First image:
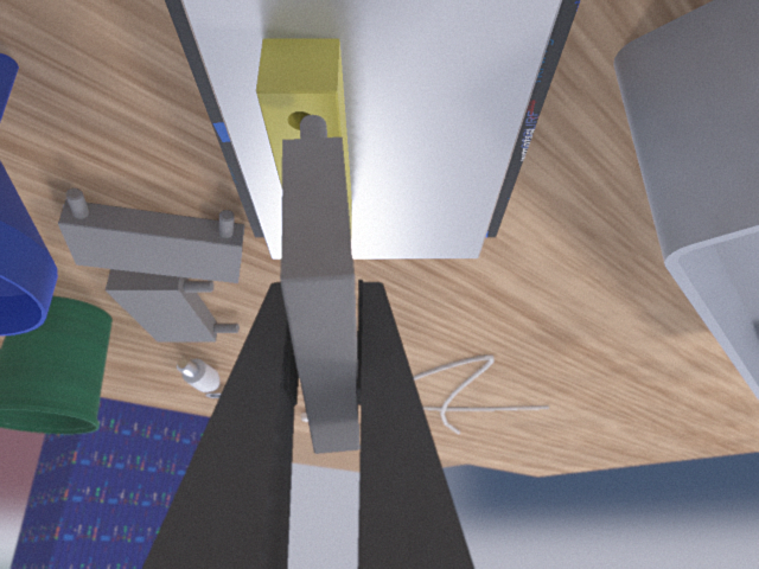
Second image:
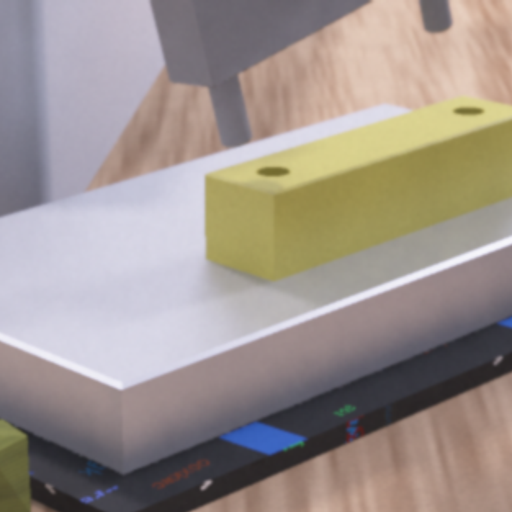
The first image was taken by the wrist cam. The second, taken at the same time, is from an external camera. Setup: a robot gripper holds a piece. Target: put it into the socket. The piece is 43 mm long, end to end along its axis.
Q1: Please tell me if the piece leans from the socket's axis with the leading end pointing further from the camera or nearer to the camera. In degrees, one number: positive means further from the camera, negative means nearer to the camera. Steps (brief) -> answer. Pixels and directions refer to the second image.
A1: If it were straight, the piece would be seen about 75° from end-on
It's seen about 71° from end-on
Its rear end leans 75 - 71 = 4° nearer to the camera, so its leading end points further from the camera
Answer: 4
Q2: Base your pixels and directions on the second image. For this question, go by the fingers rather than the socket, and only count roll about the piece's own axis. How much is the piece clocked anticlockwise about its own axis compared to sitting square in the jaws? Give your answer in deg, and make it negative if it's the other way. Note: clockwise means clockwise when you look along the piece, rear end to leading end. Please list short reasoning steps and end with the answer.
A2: Across its leading end, its midline runs from (226, 149) to (448, 24)
Square in the fingers, that would run from (228, 149) to (446, 24)
So it's rolled about 1° clockwise
Answer: -1
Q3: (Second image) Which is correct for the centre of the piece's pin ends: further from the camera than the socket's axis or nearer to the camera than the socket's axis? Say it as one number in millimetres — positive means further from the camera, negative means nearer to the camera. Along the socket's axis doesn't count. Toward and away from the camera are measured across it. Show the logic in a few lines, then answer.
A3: The second image: leading end at (341, 84), socket at (375, 140)
The first image: leading end at (321, 214), socket at (313, 191)
Let g be the gap along the axis, d the offset away from the second image's camera, and s the offset to the right in the second image
s ≈ -5.5 mm
In the second image it looks 8.9 mm out along the axis: 0.96 g + 0.28 d = 8.9
In the first image it looks 2.0 mm across the axis (right is positive): 0.76 d - 0.64 s = 2.0
Solving: g = 9.9 mm, d = -2.0 mm
Answer: -2.0
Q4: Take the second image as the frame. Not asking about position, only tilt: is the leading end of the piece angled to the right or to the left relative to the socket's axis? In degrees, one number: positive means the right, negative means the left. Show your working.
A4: Leading end at (341, 84)
10 mm back along its center line: (329, 25)
If it were straight, that would be at (342, 22)
The difference has a component of 13.1 px to the left
At about 6.35 px/mm, that's 13.1 / 6.35 = 2.1 mm
Its rear end leans asin(2.1 / 10) = 12° that way, so its leading end points to the right
Answer: 12
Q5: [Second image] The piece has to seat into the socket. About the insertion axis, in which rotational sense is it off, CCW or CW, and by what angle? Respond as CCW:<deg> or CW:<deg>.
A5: CW:2
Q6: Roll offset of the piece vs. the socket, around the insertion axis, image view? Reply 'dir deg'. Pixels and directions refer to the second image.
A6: cw 2
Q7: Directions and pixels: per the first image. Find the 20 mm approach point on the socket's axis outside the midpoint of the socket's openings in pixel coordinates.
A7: (309, 266)
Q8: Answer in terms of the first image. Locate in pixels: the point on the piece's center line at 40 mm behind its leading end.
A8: (329, 374)
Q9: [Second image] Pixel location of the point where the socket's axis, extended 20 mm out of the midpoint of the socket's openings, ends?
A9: (377, 18)
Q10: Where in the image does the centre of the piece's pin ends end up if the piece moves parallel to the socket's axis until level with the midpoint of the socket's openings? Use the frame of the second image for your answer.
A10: (341, 143)
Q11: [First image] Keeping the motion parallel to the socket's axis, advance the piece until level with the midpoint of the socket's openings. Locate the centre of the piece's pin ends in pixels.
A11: (323, 178)
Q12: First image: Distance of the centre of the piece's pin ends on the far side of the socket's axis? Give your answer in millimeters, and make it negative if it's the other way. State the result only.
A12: -5.5
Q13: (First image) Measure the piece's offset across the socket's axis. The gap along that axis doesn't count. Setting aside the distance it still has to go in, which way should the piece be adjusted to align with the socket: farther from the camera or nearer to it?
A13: Farther
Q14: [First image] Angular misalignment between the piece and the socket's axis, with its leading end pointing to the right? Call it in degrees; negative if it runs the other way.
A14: -4
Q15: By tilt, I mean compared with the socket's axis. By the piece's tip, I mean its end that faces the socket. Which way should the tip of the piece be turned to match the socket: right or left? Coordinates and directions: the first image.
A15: Right
